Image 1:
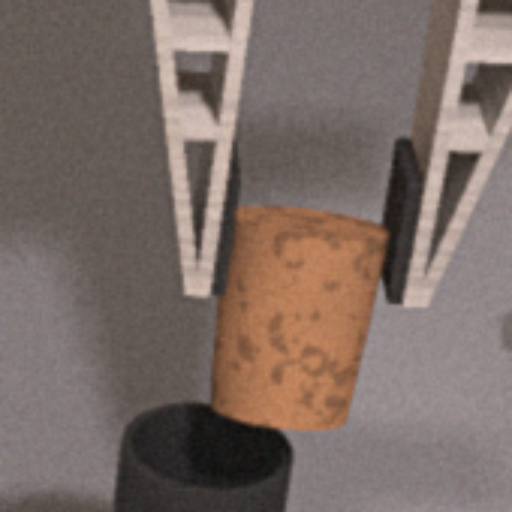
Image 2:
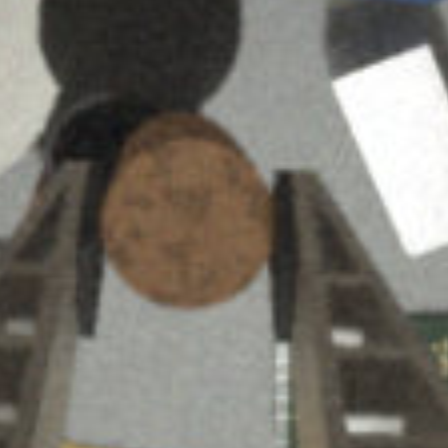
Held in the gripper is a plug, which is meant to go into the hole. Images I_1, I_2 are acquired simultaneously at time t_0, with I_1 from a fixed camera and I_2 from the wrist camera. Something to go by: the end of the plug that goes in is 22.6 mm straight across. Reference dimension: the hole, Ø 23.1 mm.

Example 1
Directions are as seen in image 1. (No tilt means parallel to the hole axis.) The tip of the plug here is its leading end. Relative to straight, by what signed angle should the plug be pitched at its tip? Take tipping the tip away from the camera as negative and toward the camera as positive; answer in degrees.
-18°
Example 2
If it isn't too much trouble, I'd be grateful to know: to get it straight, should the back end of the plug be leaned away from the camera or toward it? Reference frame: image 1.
Toward
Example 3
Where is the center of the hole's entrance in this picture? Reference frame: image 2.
(121, 161)
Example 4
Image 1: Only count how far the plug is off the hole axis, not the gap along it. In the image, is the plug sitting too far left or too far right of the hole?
Right
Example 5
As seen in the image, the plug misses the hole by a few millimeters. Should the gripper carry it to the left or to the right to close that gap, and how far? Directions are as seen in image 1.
To the left, 9.7 mm
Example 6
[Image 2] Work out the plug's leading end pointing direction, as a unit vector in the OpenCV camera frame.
[-0.06, -0.21, 0.98]
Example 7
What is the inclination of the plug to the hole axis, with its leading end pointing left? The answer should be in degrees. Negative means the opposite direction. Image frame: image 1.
0
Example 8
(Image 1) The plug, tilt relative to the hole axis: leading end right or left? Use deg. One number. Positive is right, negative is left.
0
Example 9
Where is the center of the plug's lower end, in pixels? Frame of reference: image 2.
(181, 175)
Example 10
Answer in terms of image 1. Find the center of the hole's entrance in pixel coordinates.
(207, 447)
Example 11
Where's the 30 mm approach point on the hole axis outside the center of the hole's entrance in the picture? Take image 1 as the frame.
(231, 277)
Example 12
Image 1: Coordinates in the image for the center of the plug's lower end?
(277, 411)
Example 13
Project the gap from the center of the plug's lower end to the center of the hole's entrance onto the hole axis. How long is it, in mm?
6.2 mm
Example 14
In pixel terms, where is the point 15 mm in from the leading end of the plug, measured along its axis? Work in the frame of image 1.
(292, 316)
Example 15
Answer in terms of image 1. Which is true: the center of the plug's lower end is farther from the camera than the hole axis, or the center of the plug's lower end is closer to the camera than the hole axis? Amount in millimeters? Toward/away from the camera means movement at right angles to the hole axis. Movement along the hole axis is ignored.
3.0 mm farther
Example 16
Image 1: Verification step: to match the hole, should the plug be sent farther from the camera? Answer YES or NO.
NO
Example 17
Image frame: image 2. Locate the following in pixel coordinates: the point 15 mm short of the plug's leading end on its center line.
(185, 198)
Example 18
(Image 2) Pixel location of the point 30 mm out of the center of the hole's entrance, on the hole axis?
(107, 267)
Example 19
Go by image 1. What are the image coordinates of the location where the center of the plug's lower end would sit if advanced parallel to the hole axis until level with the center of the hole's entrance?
(272, 445)
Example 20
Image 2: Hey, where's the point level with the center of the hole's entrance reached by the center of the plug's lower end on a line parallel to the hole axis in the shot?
(182, 156)
